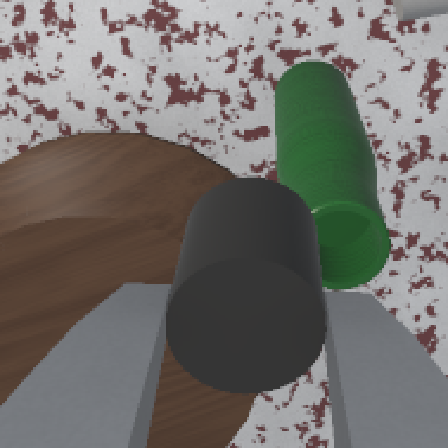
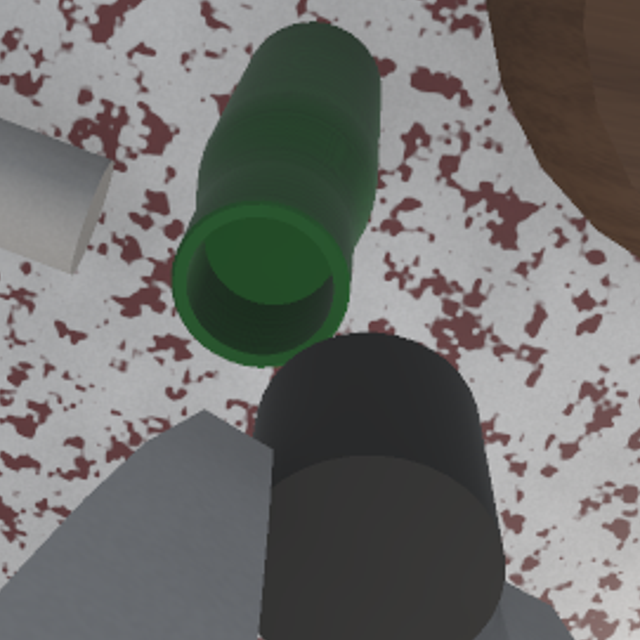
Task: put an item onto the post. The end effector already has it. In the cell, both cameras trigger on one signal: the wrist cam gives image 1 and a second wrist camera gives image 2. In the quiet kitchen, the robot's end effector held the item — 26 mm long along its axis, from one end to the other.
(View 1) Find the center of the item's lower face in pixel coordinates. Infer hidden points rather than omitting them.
[251, 235]
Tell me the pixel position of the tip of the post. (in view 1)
[341, 247]
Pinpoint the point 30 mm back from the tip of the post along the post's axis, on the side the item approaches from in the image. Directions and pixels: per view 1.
[361, 352]
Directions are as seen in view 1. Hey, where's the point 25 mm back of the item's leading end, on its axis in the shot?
[246, 325]
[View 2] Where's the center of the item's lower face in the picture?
[367, 434]
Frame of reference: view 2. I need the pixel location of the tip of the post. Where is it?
[259, 287]
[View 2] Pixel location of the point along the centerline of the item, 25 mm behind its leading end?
[368, 570]
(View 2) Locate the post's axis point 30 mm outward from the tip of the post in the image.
[223, 425]
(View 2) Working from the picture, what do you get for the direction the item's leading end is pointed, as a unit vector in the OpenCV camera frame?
[-0.04, -0.26, 0.96]
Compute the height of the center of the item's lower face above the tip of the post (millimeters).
6.0 mm
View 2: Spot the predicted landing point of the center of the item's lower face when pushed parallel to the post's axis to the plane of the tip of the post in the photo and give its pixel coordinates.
[368, 407]
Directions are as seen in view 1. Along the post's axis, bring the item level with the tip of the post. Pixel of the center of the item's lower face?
[252, 219]
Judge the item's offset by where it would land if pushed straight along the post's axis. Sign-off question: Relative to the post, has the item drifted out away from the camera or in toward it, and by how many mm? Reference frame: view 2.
Out away from the camera, 11.8 mm
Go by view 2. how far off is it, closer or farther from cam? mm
farther, 11.8 mm
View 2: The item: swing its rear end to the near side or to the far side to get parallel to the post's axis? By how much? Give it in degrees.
Far side, 1°
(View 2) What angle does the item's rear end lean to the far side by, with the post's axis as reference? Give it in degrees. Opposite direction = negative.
-1
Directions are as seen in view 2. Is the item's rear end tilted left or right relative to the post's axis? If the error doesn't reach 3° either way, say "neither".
neither
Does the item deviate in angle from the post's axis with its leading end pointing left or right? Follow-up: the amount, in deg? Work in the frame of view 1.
Right, 1°
